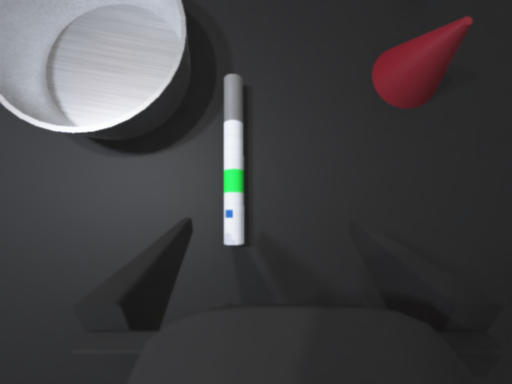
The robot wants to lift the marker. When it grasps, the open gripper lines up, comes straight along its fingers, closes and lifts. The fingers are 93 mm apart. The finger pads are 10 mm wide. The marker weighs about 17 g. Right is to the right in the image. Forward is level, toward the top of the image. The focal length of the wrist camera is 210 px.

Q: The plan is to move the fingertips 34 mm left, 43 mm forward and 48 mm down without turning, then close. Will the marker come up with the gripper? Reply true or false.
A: true

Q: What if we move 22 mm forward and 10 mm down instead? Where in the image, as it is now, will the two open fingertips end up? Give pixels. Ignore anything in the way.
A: [197, 189] and [341, 190]

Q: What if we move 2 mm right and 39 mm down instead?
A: [209, 221] and [329, 222]

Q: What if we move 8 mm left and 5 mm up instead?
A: [175, 225] and [338, 225]

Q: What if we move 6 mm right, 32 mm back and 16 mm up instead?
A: [193, 290] and [378, 290]
